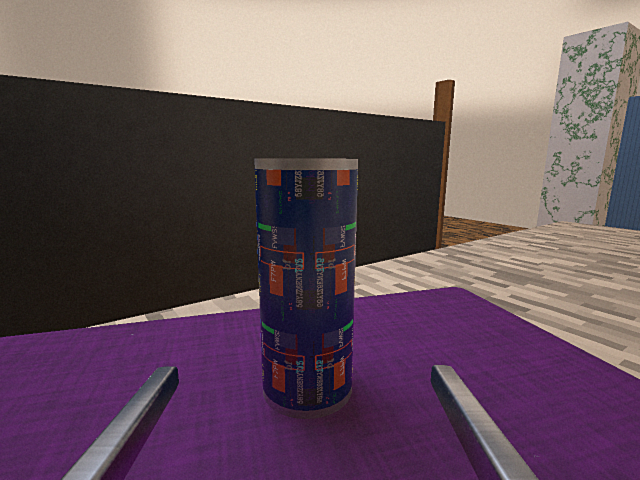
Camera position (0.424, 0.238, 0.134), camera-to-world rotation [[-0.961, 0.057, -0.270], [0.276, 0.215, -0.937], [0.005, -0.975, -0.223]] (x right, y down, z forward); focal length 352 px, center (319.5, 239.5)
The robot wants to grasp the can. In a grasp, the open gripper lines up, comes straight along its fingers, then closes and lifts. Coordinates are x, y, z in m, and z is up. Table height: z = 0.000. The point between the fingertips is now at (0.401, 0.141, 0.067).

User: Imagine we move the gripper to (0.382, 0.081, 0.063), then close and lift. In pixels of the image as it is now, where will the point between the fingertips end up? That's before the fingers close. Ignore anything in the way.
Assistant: (314, 304)

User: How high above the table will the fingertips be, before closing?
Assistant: 0.063 m

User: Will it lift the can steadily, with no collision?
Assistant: No.

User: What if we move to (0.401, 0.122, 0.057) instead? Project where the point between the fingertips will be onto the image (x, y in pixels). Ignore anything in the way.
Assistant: (291, 367)

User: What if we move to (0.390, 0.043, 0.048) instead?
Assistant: (283, 306)

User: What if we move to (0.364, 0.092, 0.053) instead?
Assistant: (355, 330)

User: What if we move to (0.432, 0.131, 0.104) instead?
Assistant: (195, 261)
